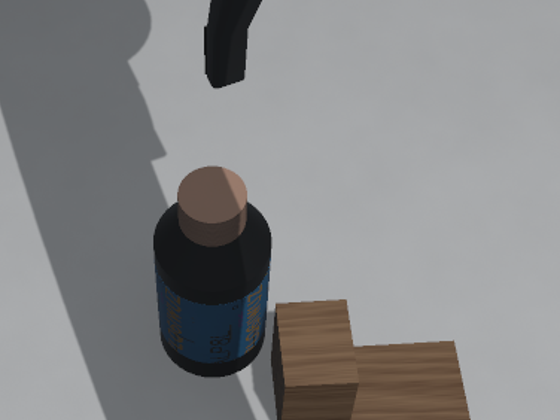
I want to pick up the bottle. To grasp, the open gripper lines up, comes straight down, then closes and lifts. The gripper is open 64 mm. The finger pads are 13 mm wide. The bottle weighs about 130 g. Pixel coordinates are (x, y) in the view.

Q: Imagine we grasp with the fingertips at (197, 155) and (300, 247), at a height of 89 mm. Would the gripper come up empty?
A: Yes.
